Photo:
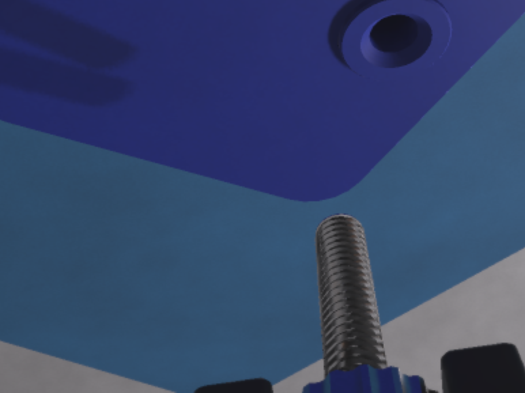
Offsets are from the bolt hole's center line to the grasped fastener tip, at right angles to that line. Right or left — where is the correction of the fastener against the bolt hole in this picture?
Right

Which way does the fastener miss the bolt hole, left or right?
left

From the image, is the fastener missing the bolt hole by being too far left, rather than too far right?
Yes

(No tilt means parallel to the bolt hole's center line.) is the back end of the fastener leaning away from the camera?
no

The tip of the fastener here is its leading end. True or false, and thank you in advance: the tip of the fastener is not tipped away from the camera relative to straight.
False

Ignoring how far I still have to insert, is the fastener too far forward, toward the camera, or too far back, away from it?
It's too far back.

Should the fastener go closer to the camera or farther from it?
Closer
